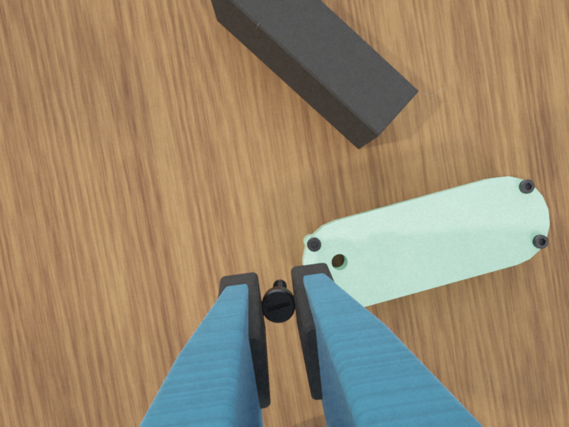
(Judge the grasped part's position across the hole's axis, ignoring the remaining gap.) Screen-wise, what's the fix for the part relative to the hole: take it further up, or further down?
Take it further up on the screen.

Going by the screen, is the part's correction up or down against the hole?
The correction is up on the screen.

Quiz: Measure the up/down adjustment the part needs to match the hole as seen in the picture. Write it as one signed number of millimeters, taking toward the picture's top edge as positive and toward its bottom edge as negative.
+4 mm

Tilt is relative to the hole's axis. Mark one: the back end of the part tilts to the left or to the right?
left

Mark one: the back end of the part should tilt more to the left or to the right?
right

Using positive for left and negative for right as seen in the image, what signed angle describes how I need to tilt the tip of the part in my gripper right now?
2°

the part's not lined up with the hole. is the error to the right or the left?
to the left
